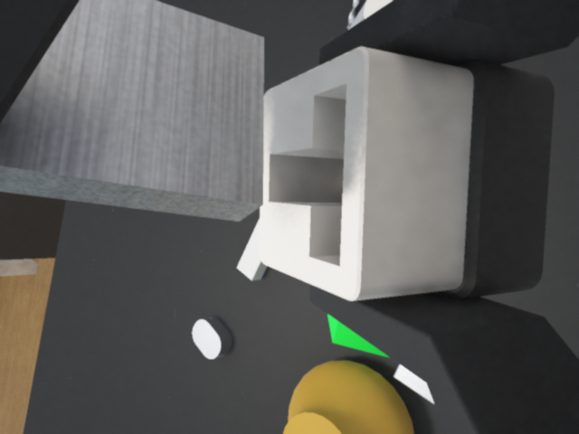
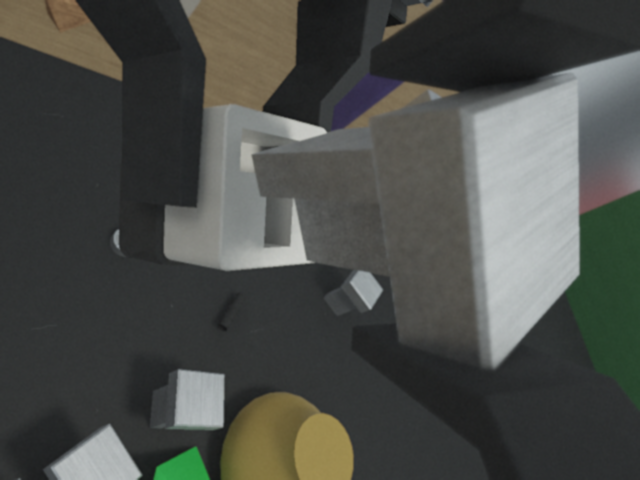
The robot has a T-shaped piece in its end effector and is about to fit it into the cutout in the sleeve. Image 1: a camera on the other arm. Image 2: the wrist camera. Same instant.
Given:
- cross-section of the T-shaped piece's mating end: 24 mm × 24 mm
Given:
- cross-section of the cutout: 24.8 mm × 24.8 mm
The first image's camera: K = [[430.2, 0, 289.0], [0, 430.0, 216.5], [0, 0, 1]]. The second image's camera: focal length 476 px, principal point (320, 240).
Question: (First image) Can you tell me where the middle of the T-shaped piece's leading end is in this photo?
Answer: (230, 152)

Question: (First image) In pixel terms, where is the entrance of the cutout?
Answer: (300, 177)

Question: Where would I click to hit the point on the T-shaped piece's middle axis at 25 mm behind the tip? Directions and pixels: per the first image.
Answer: (42, 114)

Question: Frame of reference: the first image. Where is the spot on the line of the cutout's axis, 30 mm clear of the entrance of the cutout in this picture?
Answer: (97, 168)

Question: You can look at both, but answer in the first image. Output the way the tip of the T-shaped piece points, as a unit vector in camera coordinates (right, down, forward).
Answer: [0.89, 0.12, 0.45]

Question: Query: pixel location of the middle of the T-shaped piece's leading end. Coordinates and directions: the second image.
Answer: (309, 199)

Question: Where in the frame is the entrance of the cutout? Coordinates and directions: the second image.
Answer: (280, 192)

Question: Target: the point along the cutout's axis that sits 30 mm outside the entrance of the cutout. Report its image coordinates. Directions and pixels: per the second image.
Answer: (398, 197)

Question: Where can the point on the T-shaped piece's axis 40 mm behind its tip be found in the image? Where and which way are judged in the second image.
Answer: (497, 210)

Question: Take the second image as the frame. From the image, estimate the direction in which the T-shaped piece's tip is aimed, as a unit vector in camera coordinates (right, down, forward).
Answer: [-0.70, -0.10, 0.71]

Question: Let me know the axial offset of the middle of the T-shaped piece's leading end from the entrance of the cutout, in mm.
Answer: 11.4 mm

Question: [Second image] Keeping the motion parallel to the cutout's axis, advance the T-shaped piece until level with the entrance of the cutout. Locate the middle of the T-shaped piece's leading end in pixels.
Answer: (269, 197)

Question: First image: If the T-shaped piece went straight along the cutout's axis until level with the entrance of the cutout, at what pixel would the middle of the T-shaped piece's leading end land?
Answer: (297, 156)

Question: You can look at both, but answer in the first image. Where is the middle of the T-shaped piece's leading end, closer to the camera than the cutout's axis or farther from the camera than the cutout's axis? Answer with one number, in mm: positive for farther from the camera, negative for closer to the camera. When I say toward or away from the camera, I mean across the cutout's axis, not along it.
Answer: +1.4

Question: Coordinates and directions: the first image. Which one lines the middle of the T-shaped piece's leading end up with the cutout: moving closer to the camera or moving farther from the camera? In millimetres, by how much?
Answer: Closer, 1.4 mm

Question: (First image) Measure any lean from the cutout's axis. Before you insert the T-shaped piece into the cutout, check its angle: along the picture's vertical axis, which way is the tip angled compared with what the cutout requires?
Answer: Down

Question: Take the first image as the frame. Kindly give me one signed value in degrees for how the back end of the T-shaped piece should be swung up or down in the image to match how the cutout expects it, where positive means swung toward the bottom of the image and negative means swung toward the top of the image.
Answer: +7.3°

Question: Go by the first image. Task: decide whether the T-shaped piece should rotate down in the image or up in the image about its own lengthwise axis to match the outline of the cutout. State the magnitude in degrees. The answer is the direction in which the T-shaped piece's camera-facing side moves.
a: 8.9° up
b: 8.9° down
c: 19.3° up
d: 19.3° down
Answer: d

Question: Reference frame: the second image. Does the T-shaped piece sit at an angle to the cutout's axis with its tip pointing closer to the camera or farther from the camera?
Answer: Farther

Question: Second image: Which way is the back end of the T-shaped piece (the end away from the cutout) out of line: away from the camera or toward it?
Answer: Toward it
